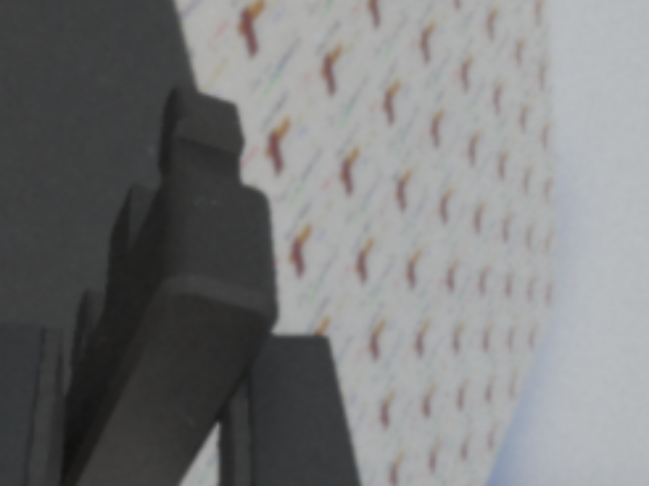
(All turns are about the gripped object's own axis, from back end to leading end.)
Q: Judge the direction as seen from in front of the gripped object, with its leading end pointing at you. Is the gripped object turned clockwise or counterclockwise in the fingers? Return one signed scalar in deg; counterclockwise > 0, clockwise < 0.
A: 18
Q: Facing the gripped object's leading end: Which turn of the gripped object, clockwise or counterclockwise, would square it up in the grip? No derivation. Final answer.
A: Clockwise
